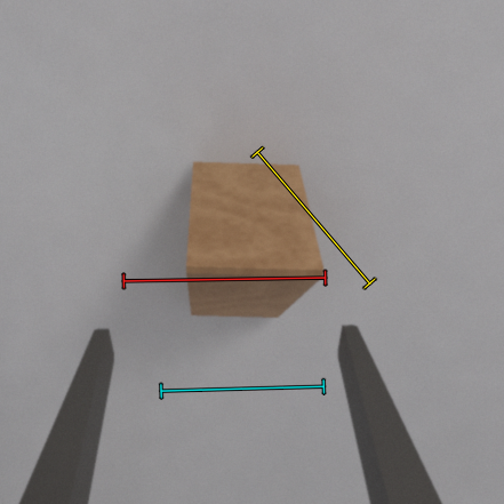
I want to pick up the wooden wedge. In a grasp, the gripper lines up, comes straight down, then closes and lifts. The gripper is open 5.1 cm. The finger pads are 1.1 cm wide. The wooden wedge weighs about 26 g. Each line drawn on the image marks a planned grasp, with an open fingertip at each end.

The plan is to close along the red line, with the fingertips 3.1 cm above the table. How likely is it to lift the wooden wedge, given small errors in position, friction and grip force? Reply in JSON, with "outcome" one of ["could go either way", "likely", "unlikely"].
{"outcome": "likely"}
